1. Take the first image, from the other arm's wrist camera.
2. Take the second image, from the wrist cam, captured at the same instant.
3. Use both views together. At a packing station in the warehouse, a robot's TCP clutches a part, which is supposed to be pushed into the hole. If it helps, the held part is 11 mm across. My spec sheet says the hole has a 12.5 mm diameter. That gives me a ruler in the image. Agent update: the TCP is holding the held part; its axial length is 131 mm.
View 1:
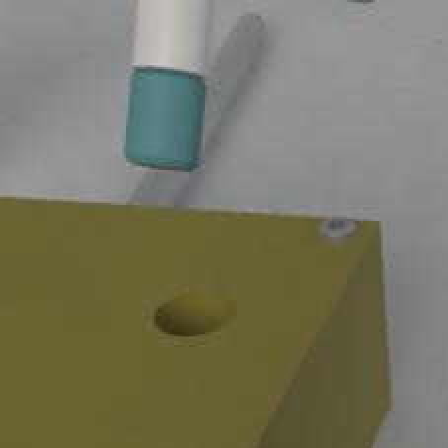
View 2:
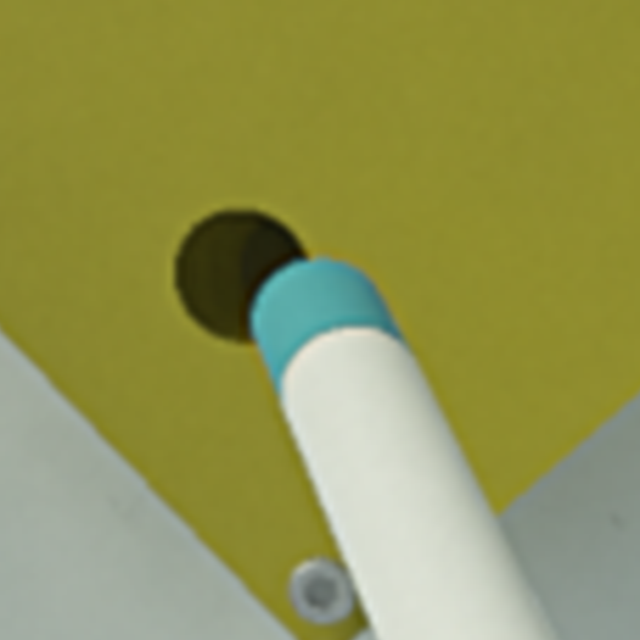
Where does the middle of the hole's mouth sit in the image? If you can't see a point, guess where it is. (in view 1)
(194, 313)
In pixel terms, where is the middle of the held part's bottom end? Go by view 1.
(161, 166)
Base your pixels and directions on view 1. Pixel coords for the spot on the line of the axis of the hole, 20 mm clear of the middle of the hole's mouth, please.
(173, 190)
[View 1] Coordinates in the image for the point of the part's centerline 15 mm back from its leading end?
(171, 60)
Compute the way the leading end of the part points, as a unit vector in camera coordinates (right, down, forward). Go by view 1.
[-0.12, 0.98, 0.16]
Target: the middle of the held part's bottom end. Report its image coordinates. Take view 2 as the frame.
(316, 313)
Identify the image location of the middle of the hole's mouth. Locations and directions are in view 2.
(243, 276)
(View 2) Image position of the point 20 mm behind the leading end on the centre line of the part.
(371, 432)
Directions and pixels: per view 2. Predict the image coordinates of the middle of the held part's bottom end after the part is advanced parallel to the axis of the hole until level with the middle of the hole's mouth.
(347, 305)
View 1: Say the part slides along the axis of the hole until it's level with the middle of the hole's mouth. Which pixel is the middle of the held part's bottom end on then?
(182, 283)
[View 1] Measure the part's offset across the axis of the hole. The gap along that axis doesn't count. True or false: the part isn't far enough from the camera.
False
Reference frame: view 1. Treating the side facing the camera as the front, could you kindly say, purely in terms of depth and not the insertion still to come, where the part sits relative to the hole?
Behind it
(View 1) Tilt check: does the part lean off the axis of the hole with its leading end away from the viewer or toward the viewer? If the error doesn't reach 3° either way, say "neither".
toward
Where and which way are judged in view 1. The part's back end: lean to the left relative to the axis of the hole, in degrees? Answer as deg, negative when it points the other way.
-16
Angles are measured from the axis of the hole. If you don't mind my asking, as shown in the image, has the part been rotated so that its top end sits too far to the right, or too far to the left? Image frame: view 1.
Its top end sits 16° too far to the right.
